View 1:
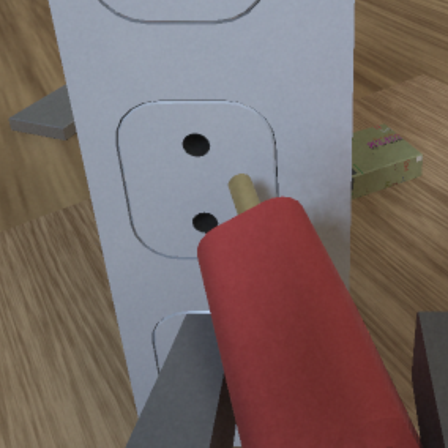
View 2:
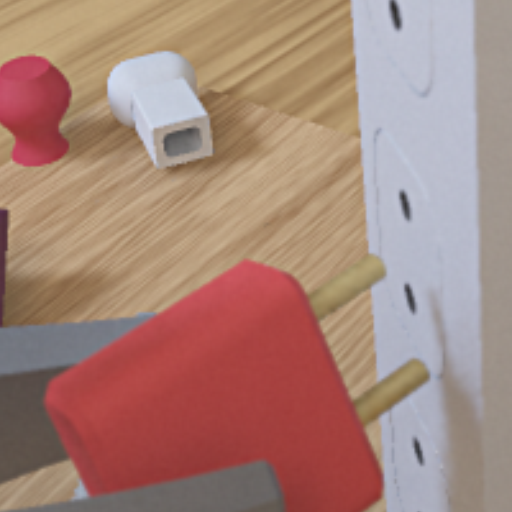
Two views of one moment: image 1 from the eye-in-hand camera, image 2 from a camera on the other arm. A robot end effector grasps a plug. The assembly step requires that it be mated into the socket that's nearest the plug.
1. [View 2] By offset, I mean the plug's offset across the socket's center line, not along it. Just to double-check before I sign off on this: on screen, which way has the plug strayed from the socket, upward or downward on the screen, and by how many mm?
Downward, 9.5 mm

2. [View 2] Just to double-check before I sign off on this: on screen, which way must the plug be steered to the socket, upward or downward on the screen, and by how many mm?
Upward, 9.5 mm

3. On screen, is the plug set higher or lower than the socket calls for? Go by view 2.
lower

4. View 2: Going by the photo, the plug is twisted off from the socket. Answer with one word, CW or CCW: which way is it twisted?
CCW

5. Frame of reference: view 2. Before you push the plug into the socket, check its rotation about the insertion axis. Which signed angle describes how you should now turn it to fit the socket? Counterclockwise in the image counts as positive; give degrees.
-20°

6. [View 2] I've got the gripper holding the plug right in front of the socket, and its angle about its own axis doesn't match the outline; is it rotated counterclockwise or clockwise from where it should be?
It's rotated 20° counterclockwise from where it should be.

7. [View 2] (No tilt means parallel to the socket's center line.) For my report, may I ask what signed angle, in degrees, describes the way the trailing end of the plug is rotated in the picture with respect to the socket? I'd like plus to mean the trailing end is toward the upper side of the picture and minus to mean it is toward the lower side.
-18°

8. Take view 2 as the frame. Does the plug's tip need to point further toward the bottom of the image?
Yes

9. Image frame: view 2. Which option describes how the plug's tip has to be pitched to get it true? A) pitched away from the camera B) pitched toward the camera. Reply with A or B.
B

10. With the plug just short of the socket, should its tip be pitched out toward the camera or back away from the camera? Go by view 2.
Out toward the camera

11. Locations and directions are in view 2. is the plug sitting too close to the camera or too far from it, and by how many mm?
too close to the camera, 7.7 mm

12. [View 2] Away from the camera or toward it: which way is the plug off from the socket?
toward

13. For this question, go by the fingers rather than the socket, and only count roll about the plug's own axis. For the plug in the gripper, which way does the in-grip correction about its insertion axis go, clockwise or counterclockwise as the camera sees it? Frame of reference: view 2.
clockwise

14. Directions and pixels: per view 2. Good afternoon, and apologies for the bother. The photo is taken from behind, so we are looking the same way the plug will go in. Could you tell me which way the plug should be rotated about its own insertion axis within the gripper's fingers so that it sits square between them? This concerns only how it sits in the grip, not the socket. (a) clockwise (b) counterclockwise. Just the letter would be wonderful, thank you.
a

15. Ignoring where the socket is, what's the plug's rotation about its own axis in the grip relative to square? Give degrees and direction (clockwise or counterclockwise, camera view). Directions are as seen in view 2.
19° counterclockwise
